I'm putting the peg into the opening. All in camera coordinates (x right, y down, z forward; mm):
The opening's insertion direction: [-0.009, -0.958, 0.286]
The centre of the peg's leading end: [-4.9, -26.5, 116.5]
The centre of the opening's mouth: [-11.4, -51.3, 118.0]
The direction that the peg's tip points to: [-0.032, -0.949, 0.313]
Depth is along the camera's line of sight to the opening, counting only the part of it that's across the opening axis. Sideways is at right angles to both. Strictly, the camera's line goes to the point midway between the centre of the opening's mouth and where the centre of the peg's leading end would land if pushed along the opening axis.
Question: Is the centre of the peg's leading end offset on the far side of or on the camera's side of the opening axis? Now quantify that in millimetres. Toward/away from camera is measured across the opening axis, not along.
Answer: far side, 5.1 mm

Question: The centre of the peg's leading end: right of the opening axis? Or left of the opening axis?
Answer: right

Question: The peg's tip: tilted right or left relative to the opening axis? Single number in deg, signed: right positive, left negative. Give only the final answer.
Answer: -1

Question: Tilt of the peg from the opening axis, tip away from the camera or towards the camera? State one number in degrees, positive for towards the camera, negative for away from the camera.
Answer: -2
